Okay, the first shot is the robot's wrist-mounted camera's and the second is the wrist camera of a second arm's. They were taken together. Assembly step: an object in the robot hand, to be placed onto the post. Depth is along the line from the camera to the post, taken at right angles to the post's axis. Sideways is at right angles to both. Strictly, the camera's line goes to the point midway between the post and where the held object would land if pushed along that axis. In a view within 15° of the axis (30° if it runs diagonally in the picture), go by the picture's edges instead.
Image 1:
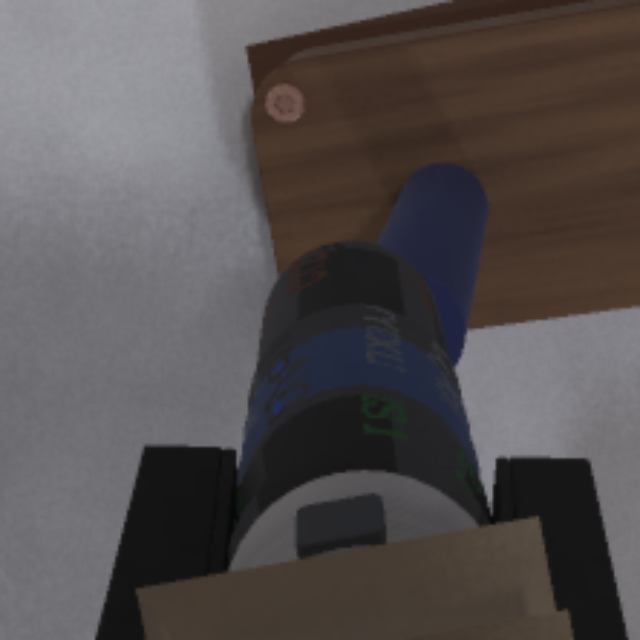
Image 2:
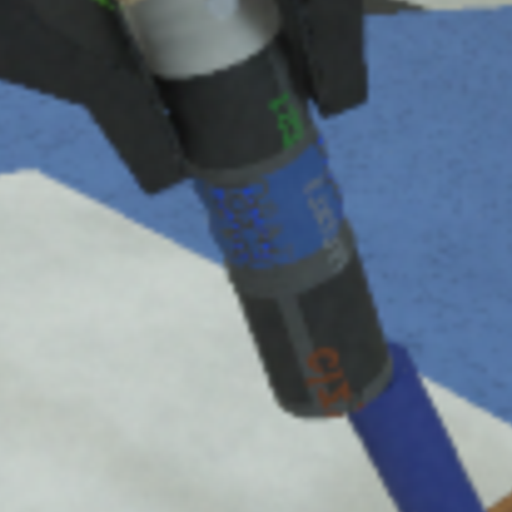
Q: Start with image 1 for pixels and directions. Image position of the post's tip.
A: (404, 331)
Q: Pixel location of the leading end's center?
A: (351, 328)
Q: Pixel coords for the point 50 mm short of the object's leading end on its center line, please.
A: (363, 579)
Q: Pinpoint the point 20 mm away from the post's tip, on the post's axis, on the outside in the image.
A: (381, 401)
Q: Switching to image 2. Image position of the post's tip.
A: (369, 370)
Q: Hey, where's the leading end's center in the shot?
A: (333, 379)
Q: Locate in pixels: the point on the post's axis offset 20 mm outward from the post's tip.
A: (311, 261)
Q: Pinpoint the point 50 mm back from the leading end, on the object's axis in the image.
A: (223, 67)
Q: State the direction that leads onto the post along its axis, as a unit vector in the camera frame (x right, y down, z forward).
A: [0.54, 0.69, 0.48]
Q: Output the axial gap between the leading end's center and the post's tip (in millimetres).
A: 1.3 mm
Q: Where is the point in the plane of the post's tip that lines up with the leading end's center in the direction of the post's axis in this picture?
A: (336, 386)
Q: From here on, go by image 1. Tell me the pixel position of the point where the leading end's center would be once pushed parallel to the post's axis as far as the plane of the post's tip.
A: (352, 323)
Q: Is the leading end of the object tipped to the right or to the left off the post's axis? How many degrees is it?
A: left, 8°
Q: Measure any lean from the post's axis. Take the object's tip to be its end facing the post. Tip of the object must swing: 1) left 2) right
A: 2
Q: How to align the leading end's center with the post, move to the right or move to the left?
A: right
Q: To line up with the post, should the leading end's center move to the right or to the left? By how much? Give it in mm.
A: right, 4.9 mm
